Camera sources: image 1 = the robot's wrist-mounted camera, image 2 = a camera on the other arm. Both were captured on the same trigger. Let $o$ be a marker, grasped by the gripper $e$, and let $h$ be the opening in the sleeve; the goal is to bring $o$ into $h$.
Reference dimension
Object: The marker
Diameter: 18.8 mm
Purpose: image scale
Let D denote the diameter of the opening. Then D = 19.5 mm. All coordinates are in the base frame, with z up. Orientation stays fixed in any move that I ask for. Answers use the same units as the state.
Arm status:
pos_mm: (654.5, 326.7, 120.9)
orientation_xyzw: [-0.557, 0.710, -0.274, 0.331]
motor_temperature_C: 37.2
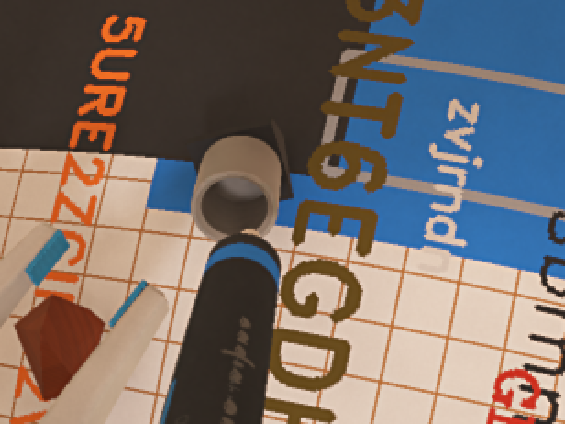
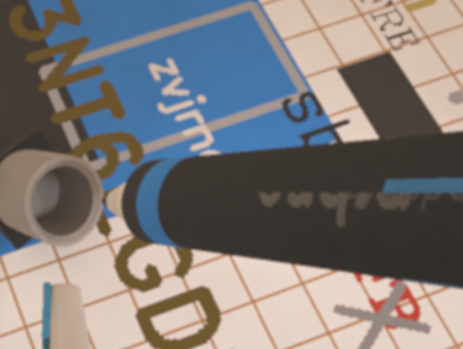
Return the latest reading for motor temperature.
37.2 C
